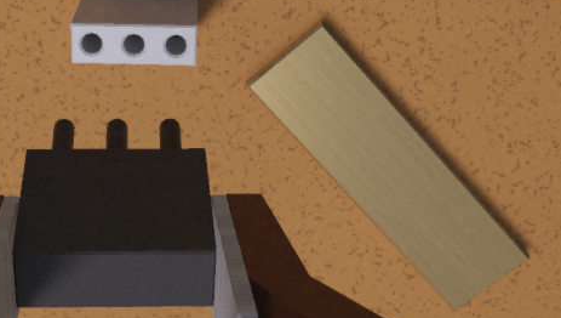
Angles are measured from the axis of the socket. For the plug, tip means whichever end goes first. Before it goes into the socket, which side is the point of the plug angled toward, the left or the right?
It's angled toward the left.
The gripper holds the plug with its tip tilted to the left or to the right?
The tip is tilted to the left.
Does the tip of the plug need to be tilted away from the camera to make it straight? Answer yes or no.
yes
